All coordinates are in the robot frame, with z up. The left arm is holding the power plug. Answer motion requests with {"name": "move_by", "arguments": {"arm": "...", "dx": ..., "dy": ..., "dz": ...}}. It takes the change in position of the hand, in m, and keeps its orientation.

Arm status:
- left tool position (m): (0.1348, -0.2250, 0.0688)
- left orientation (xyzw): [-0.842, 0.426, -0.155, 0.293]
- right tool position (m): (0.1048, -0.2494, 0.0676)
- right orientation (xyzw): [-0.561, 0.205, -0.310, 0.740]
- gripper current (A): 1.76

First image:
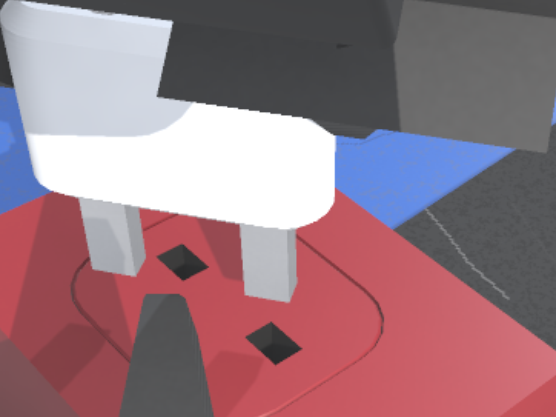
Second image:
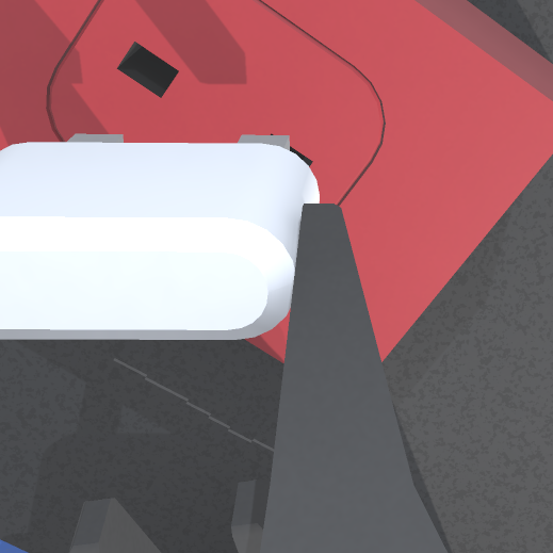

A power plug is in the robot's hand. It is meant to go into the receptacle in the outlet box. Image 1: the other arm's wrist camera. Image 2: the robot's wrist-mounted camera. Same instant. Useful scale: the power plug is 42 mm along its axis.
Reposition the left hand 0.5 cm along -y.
{"name": "move_by", "arguments": {"arm": "left", "dx": 0.0000, "dy": -0.0050, "dz": 0.0000}}

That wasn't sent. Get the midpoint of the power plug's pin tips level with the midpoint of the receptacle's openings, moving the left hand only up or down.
{"name": "move_by", "arguments": {"arm": "left", "dx": 0.0000, "dy": 0.0000, "dz": -0.0060}}
